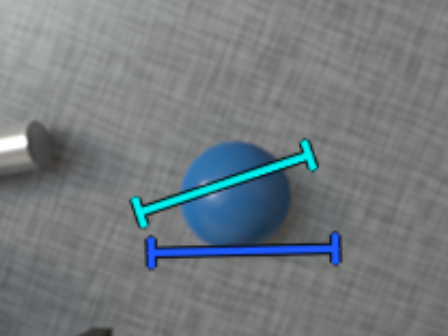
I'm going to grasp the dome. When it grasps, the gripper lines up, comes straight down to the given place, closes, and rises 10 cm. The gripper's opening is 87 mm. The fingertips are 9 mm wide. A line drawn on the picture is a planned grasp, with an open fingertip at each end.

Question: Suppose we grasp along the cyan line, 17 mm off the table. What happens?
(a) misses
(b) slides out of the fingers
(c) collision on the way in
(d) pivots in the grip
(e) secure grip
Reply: b
